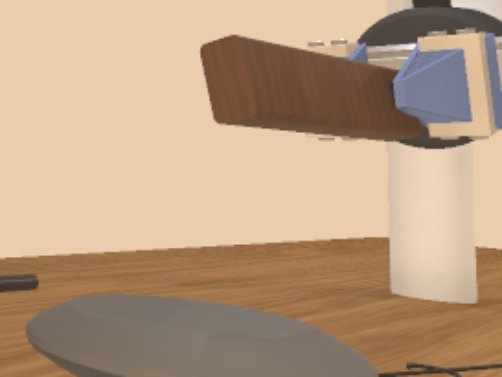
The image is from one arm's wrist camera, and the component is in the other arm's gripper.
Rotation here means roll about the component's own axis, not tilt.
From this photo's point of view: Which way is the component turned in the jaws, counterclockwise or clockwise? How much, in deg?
10.4 degrees counterclockwise
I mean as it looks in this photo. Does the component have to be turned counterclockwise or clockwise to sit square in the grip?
clockwise
